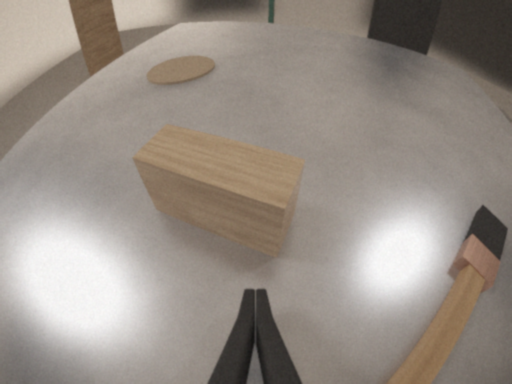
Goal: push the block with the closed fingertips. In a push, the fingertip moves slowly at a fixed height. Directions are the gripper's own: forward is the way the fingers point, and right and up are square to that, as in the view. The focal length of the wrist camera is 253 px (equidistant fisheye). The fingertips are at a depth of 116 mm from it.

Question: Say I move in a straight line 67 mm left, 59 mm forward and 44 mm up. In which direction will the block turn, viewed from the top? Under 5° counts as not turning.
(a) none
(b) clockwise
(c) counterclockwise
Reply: b

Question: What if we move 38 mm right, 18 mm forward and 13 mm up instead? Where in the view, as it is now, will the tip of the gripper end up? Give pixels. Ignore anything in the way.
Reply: (325, 262)
